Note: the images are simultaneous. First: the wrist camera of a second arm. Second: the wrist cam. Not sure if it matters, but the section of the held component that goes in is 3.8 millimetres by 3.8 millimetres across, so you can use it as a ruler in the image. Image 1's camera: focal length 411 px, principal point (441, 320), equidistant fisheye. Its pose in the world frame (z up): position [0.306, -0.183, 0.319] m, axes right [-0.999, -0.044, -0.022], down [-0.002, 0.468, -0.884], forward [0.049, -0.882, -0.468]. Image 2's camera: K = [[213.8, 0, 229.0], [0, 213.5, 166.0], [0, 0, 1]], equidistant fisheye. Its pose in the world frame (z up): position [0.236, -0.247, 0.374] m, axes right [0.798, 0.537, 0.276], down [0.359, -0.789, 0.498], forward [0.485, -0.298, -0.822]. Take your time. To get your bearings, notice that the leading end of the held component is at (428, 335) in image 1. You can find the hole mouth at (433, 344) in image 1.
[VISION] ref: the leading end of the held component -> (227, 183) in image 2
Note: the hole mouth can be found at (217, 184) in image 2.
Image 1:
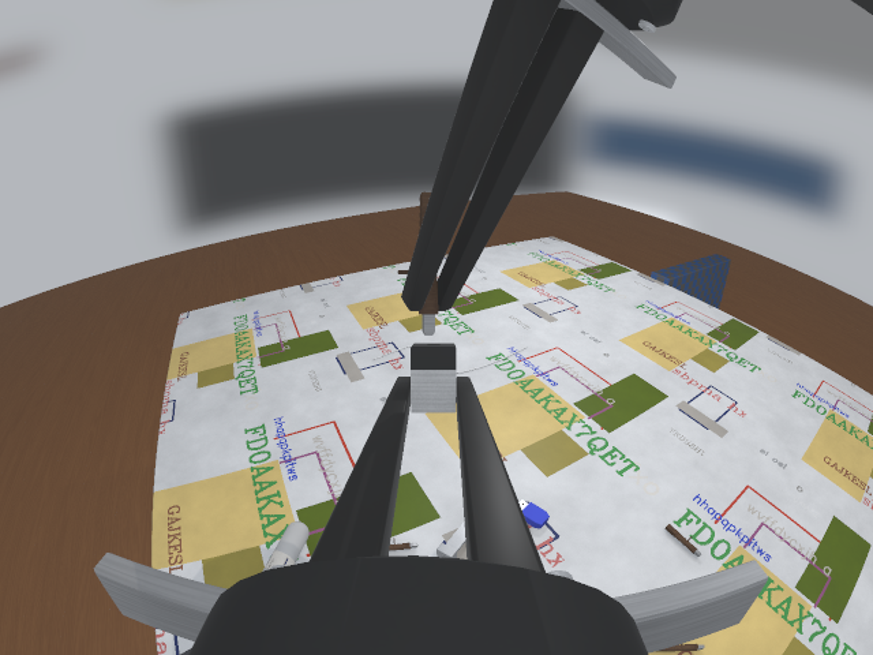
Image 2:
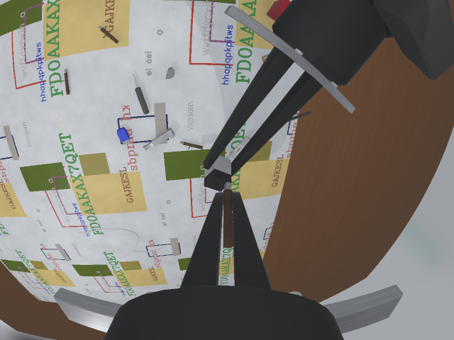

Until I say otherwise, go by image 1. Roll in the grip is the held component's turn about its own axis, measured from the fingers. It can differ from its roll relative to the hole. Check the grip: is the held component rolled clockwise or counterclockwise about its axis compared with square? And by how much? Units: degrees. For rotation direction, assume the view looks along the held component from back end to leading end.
Unclear from this view: probably between 38° clockwise and 19° counterclockwise. A closer look or another angle would help.

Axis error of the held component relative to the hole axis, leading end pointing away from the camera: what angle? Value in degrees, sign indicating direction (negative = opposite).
0

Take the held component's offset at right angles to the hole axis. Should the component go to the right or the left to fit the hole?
It should go to the right.

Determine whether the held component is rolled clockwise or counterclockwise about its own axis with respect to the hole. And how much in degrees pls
Can't tell exactly from this view: somewhere between 1° clockwise and 55° counterclockwise. I'd look again from closer, or from another side.

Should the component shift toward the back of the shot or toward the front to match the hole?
Toward the back
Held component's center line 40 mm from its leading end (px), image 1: (428, 219)
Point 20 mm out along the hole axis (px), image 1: (433, 290)
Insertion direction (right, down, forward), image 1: [0.00, 1.00, 0.03]
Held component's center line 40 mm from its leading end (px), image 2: (228, 233)
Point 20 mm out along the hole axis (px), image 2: (216, 207)
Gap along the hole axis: 4.4 mm
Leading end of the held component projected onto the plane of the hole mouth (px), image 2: (227, 178)
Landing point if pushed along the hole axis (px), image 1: (428, 348)
